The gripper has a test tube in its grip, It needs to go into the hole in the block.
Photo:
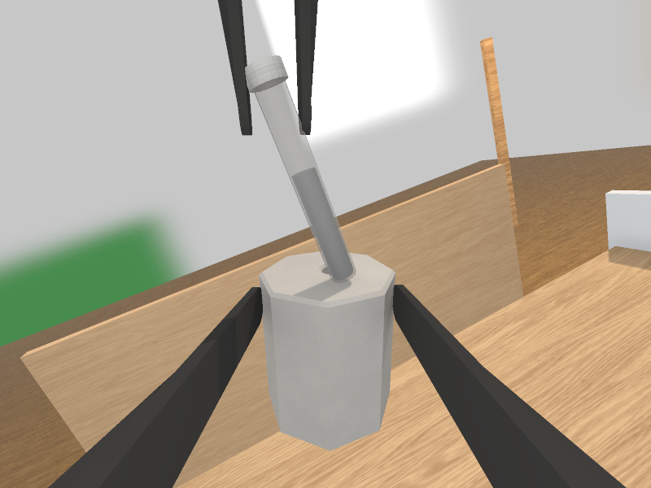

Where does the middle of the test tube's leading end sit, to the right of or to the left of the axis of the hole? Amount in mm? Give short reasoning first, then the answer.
Leading end at [344, 275], hole at [335, 268]
Gap along the axis ≈ 1.7 mm
Pushed straight in, it lands at [344, 280]
Its miss has a component of 8.3 px right
Scale that way ≈ 2.52 px/mm
Offset = 8.3 / 2.52 = 3.3 mm
So: Right, 3.3 mm

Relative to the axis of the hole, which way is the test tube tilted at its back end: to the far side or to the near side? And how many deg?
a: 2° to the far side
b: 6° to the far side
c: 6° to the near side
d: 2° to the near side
c

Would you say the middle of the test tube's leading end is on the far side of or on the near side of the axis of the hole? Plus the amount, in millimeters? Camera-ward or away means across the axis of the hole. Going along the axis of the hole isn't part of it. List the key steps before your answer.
Leading end at [344, 275], hole at [335, 268]
Gap along the axis ≈ 1.7 mm
Pushed straight in, it lands at [344, 280]
Its miss has a component of 11.6 px to the near side
Scale that way ≈ 0.98 px/mm
Offset = 11.6 / 0.98 = 11.8 mm
So: Near side, 11.8 mm

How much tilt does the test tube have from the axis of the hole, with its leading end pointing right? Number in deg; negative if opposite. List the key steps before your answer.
Leading end at [344, 275]
50 mm back along its center line: [293, 145]
If it were straight, that would be at [343, 135]
The difference has a component of 50.2 px left
At about 3.07 px/mm, that's 50.2 / 3.07 = 16.4 mm
Its back end leans asin(16.4 / 50) = 19° that way, so its leading end points right
So: 19

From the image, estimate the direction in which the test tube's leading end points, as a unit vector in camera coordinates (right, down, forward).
[0.35, 0.88, 0.33]

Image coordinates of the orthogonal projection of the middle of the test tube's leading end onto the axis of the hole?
[335, 264]
